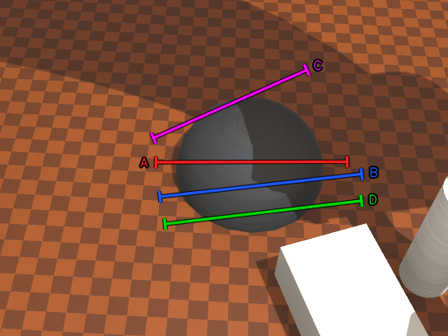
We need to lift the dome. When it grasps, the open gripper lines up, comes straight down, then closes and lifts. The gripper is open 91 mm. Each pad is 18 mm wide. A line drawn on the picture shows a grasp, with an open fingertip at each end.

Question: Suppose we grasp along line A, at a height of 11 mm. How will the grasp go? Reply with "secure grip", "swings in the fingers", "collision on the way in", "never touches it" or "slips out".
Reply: secure grip
